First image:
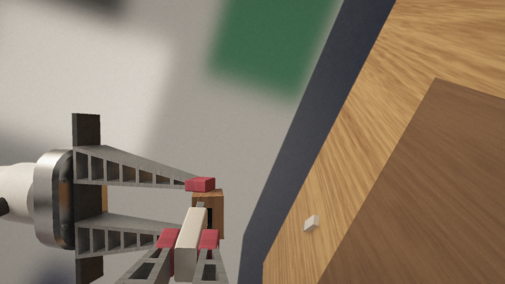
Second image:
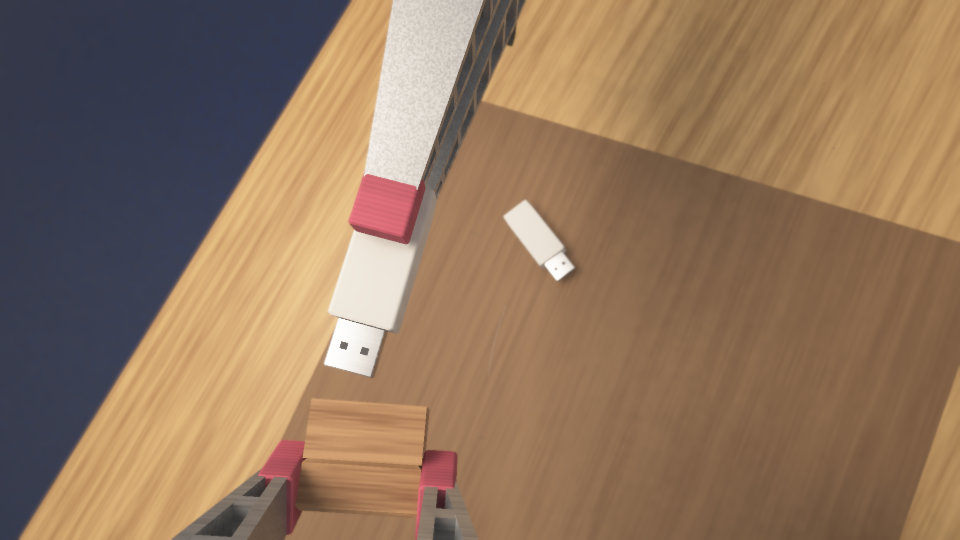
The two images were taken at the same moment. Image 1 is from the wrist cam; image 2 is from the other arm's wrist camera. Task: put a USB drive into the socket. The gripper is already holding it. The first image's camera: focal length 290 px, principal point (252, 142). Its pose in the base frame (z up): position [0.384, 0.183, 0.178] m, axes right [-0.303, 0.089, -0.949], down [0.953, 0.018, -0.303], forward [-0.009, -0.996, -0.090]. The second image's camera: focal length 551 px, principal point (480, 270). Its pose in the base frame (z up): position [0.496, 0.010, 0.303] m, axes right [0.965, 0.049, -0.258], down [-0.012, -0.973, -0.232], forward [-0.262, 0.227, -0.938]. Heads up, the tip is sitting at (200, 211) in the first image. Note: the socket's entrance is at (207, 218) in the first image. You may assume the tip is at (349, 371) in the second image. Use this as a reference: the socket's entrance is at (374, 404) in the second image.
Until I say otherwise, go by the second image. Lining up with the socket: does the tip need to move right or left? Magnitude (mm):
7.1 mm right

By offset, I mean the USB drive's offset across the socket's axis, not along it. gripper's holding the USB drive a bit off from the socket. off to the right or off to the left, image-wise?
to the left

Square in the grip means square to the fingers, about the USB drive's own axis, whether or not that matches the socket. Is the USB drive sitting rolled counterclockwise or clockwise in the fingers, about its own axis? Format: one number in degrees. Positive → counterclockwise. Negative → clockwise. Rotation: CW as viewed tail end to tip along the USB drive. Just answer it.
0.0

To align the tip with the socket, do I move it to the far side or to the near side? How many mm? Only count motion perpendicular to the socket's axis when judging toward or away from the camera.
2.8 mm to the far side

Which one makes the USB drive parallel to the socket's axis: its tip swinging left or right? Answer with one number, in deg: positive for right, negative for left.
9.9

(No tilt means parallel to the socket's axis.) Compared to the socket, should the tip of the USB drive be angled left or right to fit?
Right.

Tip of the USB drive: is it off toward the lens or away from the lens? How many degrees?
Away from the lens, 7.7°

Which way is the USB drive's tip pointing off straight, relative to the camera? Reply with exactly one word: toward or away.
away
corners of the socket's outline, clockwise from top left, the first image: (203, 208), (212, 207), (212, 228), (203, 229)
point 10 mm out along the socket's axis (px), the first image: (207, 223)
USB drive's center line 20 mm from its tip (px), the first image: (195, 229)
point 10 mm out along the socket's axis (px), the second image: (379, 364)
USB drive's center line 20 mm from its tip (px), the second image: (373, 293)
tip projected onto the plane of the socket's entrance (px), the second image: (345, 401)
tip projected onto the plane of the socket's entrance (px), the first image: (201, 207)
